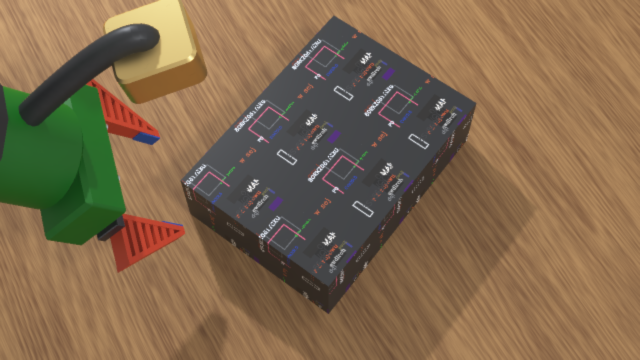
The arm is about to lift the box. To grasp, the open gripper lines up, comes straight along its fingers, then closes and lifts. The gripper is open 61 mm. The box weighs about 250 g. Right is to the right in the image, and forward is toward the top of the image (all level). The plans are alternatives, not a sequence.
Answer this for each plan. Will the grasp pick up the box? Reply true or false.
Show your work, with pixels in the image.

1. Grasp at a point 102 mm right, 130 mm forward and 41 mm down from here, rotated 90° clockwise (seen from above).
Open fingertips: (291, 56) and (374, 35)
Their height above the table: 35 mm
Way in: clear.
The fingers overlap it by 20 mm from their tips.
They meet a corner or a slope.
That's too steep for friction to hold.
Answer: false

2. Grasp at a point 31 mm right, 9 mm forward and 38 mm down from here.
Open fingertips: (212, 158) and (236, 238)
Their height above the table: 38 mm
Way in: a finger hits the box at (210, 153).
Answer: false
